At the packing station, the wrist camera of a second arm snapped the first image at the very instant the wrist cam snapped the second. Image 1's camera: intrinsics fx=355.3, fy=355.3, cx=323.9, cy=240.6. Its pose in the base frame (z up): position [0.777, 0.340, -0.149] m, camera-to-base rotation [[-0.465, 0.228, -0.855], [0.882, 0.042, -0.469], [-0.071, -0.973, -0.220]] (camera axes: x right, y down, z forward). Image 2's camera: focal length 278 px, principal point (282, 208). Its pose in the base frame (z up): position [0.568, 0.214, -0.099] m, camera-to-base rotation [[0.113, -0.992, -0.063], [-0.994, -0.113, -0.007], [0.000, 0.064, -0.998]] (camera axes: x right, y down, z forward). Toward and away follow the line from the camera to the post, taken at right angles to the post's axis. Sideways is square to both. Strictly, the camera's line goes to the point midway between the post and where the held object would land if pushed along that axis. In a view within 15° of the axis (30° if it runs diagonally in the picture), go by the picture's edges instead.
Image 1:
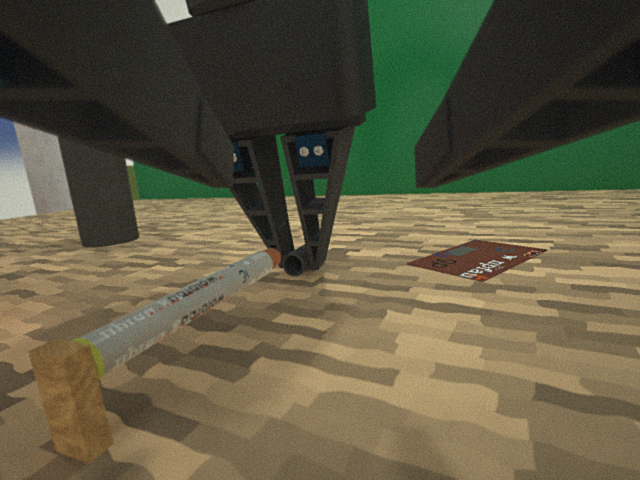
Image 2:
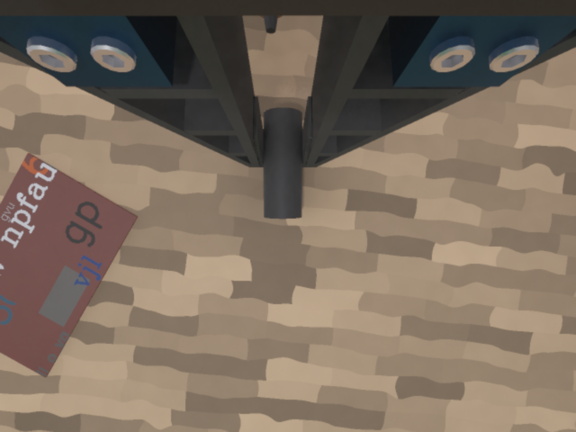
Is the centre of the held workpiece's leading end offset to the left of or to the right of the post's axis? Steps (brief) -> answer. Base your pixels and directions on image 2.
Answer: Leading end at (282, 113), post at (270, 30)
Gap along the axis ≈ 23.7 mm
Pushed straight on, it lands at (282, 51)
Its miss has a component of 12.0 px right
Scale that way ≈ 2.73 px/mm
Offset = 12.0 / 2.73 = 4.4 mm
Answer: Right
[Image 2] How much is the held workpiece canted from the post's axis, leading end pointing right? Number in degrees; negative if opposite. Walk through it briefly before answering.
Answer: Leading end at (282, 113)
30 mm back along its center line: (282, 188)
If it were straight, that would be at (282, 188)
The difference has a component of 0.0 px right
At about 2.48 px/mm, that's 0.0 / 2.48 = 0.0 mm
Its back end leans asin(0.0 / 30) = 0° that way
Answer: 0
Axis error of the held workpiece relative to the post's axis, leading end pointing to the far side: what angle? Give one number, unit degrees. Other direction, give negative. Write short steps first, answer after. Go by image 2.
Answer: If it were straight, the held workpiece would be seen about 75° from end-on
It's seen about 75° from end-on
Its back end leans 75 - 75 = 0°
Answer: 0
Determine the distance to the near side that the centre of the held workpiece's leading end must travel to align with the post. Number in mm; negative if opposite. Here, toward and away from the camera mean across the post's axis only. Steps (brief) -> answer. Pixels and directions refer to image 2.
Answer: Image 2: leading end at (282, 113), post at (270, 30)
Image 1: leading end at (293, 265), post at (278, 253)
Let g be the gap along the axis, d the offset away from image 2's camera, and s the offset to the right in image 2
s ≈ 4.4 mm
In image 2 it looks 27.4 mm out along the axis: 0.87 g + 0.48 d - 0.01 s = 27.4
In image 1 it looks 10.6 mm across the axis (down is positive): 0.9 d - 0.43 s = 10.6
Solving: g = 23.9 mm, d = 13.9 mm
Answer: 13.9
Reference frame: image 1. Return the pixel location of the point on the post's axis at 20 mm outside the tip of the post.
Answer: (294, 245)
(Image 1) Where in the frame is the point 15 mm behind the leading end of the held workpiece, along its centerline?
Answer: (302, 258)
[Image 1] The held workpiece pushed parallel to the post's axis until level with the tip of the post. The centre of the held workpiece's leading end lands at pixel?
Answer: (274, 277)
